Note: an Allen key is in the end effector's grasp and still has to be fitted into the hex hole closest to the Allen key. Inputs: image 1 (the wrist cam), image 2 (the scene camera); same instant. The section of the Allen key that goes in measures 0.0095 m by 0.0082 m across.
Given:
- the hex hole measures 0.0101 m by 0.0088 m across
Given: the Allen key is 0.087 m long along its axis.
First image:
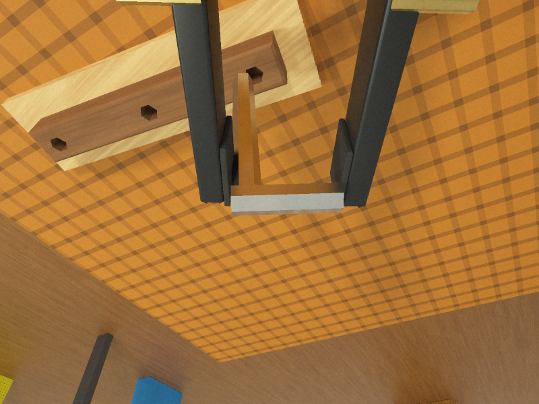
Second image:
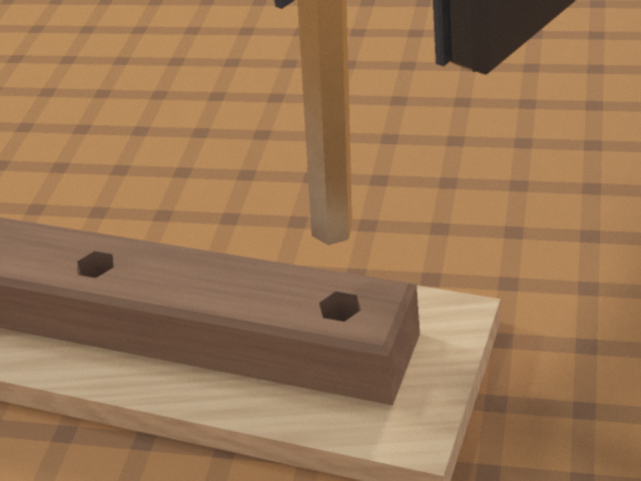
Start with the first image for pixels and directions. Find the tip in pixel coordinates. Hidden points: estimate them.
[243, 81]
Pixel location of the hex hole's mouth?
[254, 75]
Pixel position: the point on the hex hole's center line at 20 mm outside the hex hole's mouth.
[252, 94]
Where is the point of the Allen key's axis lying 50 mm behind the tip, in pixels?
[245, 141]
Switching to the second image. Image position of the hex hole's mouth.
[339, 306]
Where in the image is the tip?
[332, 232]
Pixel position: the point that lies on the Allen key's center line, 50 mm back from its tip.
[323, 40]
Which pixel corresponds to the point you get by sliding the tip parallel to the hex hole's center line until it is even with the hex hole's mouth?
[339, 286]
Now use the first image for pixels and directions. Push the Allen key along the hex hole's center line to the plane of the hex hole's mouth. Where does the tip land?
[245, 66]
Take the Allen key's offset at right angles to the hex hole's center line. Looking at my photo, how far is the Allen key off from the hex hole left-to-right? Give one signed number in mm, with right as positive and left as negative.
-5 mm
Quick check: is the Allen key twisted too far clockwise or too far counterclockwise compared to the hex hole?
clockwise
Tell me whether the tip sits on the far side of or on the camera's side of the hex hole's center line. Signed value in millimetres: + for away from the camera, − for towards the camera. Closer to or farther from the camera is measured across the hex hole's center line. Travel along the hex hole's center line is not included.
-4
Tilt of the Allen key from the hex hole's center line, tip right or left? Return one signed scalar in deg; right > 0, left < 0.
-4.8
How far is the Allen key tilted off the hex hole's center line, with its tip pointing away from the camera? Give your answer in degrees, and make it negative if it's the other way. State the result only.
1.0
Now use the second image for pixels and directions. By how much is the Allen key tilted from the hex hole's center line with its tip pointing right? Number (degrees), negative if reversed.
-3.7
